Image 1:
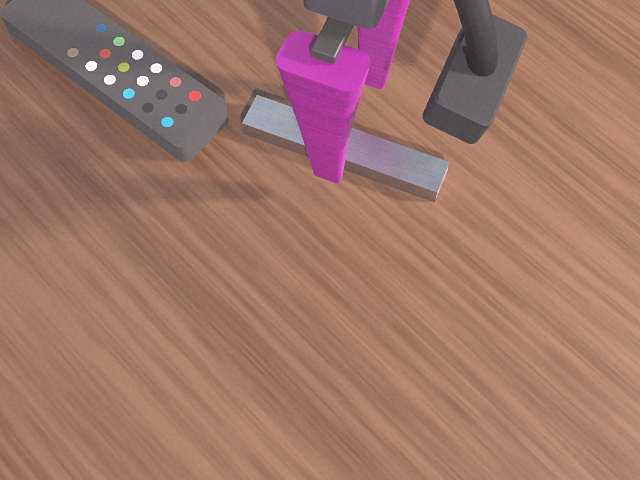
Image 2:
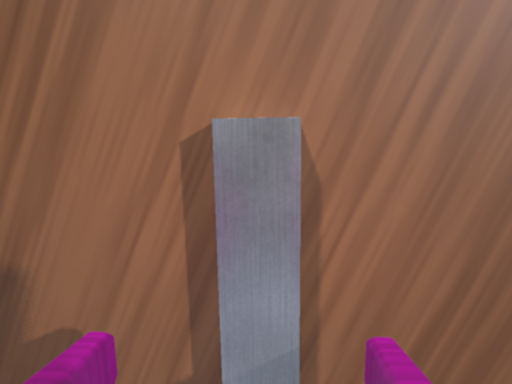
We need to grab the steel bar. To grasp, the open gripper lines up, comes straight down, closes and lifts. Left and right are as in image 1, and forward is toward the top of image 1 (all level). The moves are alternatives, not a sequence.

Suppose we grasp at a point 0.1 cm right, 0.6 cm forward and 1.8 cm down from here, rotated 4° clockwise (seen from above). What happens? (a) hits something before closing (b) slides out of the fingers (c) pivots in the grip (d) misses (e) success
e

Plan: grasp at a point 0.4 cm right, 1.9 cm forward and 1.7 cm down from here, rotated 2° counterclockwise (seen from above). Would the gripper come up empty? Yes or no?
Yes

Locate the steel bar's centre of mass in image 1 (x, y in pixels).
(344, 147)

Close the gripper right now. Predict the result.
The fingers miss it, and close on air.

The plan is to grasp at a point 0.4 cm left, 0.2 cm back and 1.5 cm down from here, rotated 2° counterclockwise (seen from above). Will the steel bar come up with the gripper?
Yes

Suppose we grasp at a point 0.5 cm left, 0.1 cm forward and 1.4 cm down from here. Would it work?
Yes

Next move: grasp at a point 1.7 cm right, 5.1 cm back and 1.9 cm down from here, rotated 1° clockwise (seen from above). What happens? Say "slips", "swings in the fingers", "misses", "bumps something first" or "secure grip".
bumps something first

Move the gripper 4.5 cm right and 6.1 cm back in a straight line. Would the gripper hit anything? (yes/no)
no

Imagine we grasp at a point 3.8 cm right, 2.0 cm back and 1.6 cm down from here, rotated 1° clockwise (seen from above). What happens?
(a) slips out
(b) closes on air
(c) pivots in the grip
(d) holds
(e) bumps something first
d
